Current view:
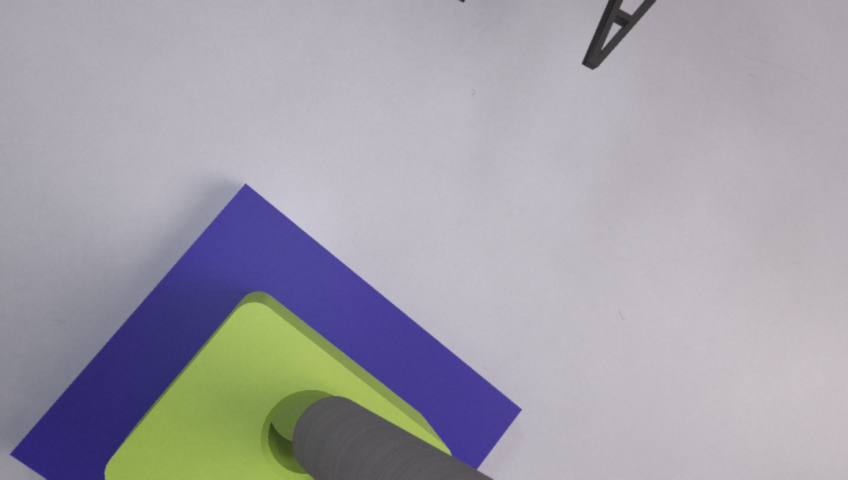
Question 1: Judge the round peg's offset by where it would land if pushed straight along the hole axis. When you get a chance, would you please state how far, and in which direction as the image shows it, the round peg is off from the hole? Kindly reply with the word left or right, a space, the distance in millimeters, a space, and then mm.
right 5.9 mm
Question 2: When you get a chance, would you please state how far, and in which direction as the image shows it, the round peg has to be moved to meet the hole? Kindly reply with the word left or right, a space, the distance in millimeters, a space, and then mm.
left 5.9 mm
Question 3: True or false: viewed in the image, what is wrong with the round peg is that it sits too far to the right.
True
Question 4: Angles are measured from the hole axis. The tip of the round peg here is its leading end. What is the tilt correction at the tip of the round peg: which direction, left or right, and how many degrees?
Right, 17°
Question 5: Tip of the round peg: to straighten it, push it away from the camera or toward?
Away
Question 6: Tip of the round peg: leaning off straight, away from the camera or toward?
Toward
